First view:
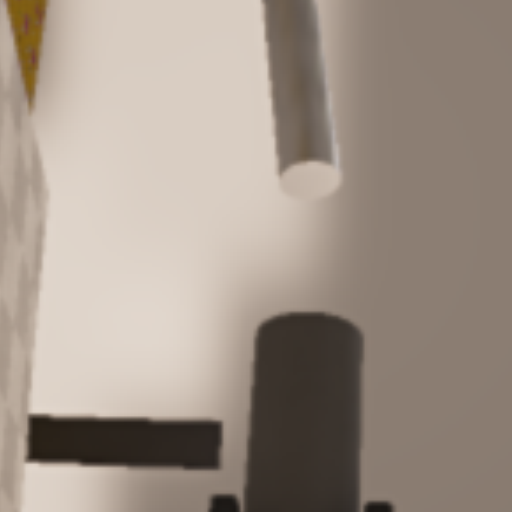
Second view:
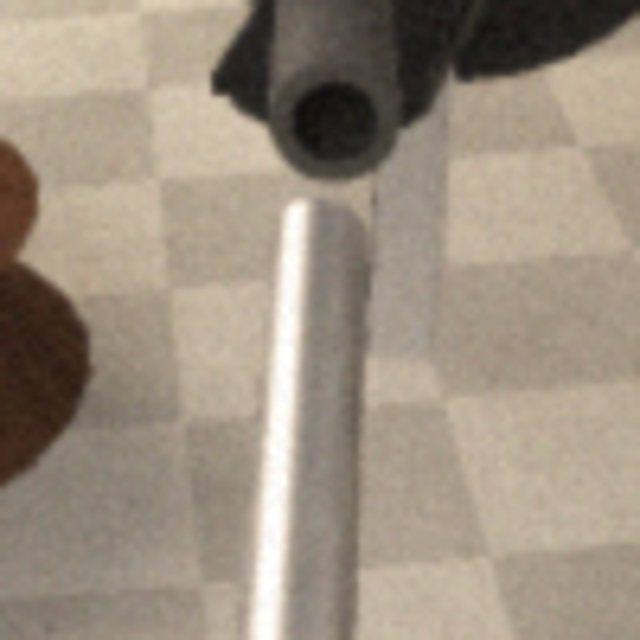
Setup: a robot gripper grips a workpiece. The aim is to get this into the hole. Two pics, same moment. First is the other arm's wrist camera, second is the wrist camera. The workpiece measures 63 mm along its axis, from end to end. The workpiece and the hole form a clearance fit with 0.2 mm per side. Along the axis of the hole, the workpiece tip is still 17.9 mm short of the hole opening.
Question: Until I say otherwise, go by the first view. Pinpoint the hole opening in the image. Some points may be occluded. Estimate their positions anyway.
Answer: [309, 337]

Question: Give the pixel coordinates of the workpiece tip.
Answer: [309, 181]

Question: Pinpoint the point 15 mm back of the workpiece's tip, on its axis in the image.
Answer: [297, 69]

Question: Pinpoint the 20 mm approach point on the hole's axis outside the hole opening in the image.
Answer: [316, 159]

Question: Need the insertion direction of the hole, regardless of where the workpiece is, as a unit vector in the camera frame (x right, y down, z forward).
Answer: [-0.05, 0.82, -0.57]

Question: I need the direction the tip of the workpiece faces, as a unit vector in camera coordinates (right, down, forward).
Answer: [0.07, 0.81, -0.59]

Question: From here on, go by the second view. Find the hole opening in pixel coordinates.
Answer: [334, 122]

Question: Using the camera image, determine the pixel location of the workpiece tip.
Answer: [321, 238]

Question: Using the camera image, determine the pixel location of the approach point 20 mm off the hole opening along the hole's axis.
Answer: [335, 244]

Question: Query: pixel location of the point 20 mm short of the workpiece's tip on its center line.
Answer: [309, 430]

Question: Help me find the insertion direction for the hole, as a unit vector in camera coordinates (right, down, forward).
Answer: [0.02, -0.42, 0.91]

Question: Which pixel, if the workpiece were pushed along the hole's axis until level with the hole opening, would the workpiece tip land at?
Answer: [321, 129]

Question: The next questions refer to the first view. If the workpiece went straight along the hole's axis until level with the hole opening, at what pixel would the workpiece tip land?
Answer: [302, 342]

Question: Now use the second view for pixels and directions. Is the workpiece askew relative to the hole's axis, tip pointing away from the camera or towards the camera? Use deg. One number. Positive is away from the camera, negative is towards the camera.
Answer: -7

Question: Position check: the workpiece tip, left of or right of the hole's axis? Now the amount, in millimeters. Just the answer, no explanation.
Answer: 0.9 mm left

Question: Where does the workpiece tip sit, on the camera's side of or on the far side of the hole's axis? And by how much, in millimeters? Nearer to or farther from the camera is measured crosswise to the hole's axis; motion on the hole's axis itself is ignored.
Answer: 0.6 mm to the far side
